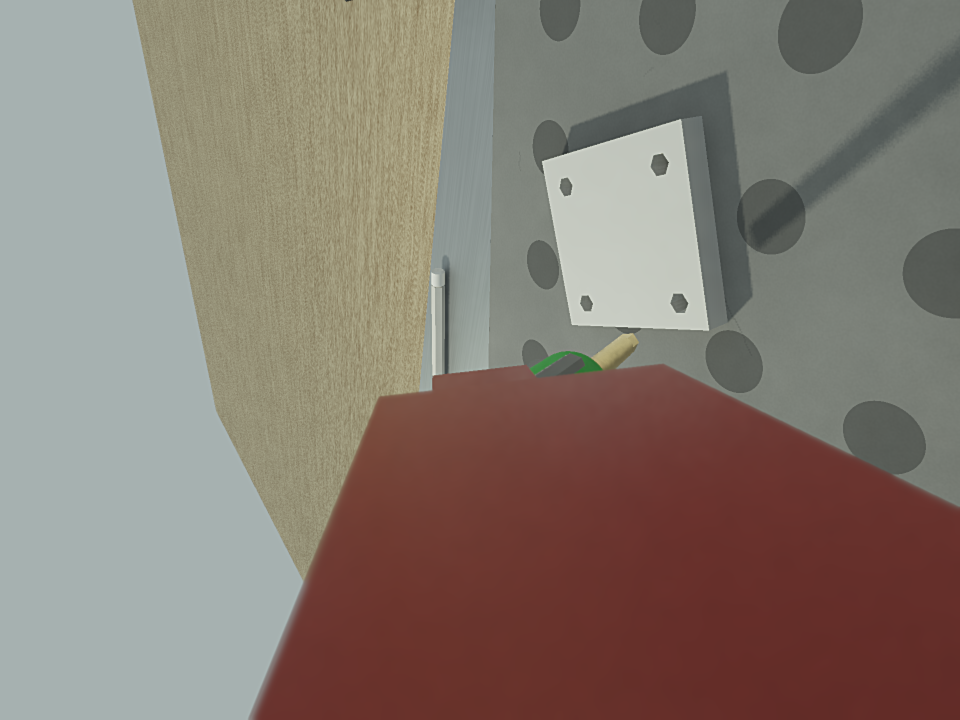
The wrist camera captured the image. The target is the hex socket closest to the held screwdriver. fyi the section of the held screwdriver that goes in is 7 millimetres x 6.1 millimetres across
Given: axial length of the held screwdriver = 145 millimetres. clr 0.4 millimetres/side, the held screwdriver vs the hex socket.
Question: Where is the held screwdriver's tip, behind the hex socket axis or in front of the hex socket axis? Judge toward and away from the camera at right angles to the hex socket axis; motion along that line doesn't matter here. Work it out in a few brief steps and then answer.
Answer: Tip at (628, 342), hex socket at (679, 303)
Gap along the axis ≈ 18.8 mm
Pushed straight in, it lands at (666, 327)
Its miss has a component of 21.1 px away from the viewer
Scale that way ≈ 2.18 px/mm
Offset = 21.1 / 2.18 = 9.7 mm
Answer: Behind
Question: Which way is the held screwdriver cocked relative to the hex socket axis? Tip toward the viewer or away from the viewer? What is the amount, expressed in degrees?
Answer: 33° away
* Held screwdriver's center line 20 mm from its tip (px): (615, 353)
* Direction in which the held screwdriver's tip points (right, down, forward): [0.41, -0.21, 0.89]
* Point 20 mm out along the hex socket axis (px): (638, 318)
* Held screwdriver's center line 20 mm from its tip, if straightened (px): (585, 359)
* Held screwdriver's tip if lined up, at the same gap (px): (640, 317)
